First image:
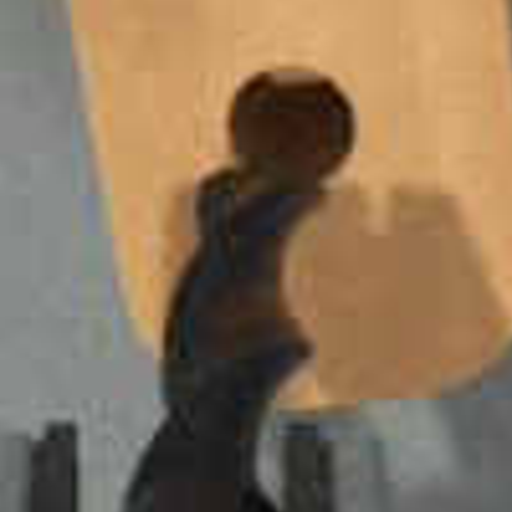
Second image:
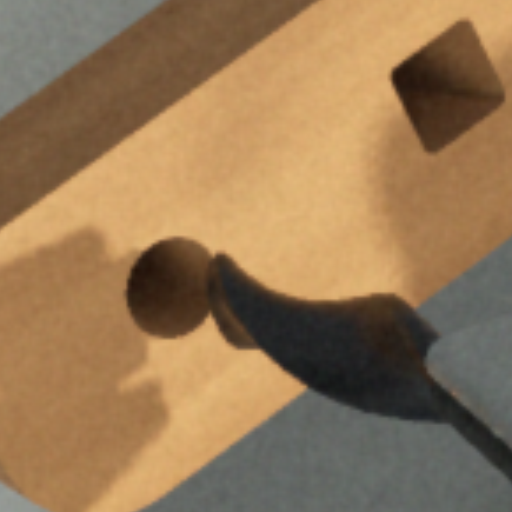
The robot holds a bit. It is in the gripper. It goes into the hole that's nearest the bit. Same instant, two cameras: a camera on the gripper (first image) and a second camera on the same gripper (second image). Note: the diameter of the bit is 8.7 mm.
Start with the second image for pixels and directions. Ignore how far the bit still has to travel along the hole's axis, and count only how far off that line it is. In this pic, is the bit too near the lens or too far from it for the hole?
Too near

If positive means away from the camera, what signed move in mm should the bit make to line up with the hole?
+1.4 mm
